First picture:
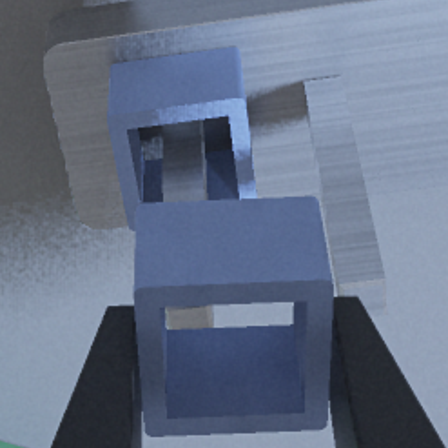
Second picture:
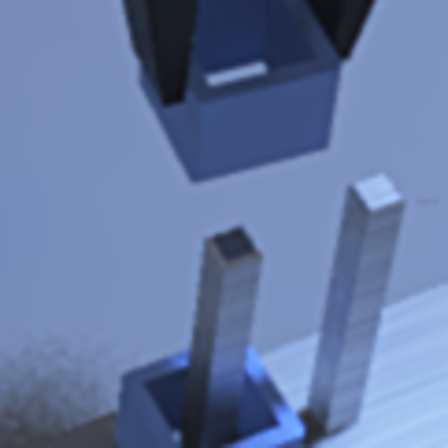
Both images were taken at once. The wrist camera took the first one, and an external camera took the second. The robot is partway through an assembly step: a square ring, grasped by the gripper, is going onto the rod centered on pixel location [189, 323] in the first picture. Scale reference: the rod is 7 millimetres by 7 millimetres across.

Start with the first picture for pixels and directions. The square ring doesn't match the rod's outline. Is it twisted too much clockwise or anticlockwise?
clockwise

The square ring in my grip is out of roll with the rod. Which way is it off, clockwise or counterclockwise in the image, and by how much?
Clockwise, by 6°.

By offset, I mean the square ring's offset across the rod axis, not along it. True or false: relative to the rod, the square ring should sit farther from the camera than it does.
True

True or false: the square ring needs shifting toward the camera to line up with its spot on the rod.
False

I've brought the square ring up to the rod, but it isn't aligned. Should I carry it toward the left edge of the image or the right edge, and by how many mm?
The left edge, 6.0 mm

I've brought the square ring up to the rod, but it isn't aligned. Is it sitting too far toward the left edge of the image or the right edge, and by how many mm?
The right edge, 6.0 mm

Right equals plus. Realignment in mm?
-6.0 mm
